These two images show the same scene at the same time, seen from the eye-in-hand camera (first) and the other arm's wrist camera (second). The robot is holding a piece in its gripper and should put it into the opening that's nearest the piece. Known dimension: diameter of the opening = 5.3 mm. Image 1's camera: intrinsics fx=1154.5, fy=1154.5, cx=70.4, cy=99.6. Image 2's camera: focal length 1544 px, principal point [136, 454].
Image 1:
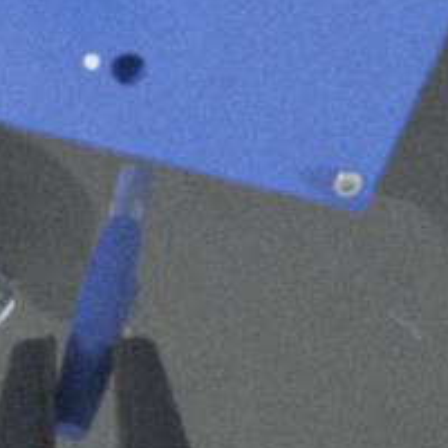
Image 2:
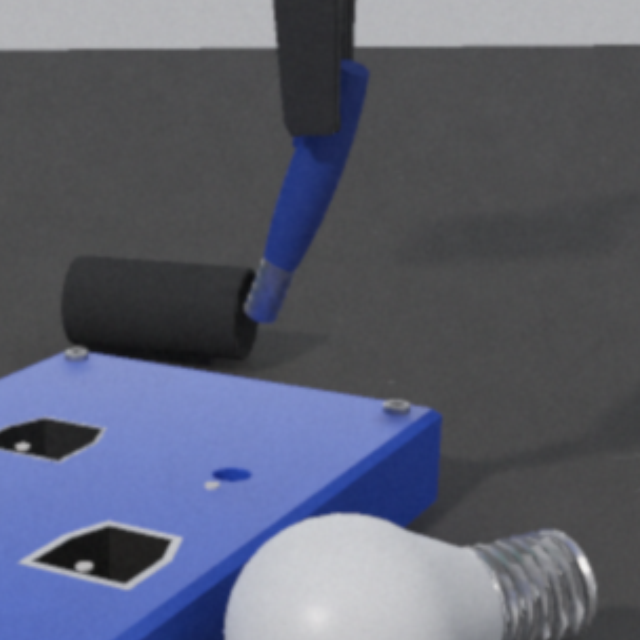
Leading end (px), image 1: [138, 174]
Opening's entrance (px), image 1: [128, 70]
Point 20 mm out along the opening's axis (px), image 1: [136, 137]
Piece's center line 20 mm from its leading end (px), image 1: [104, 303]
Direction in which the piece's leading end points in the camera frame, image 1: [0.24, -0.72, 0.65]
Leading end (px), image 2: [260, 313]
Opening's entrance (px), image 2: [231, 474]
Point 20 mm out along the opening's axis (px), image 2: [233, 336]
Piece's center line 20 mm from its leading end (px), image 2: [308, 187]
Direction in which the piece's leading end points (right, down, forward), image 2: [-0.26, 0.74, 0.62]
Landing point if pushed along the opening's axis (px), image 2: [257, 476]
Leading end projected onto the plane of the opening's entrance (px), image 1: [129, 92]
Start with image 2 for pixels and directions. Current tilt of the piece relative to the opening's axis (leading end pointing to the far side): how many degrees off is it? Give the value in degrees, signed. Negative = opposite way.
+19
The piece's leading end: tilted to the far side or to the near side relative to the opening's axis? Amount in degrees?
Far side, 19 degrees
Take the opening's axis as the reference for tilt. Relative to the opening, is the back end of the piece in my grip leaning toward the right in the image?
Yes
